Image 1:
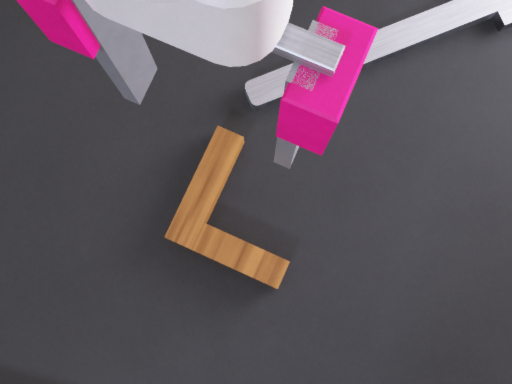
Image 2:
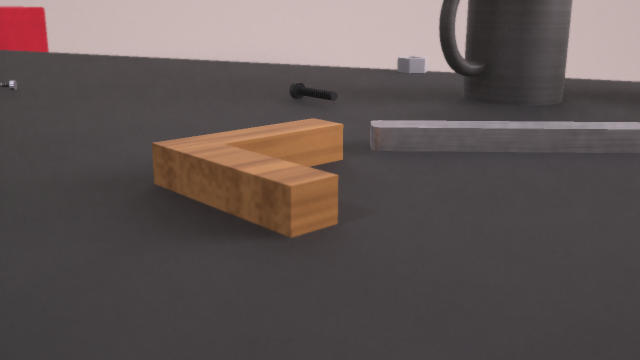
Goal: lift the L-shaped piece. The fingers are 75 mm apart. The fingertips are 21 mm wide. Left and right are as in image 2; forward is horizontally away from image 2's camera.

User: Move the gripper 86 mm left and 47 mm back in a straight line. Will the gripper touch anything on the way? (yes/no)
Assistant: no
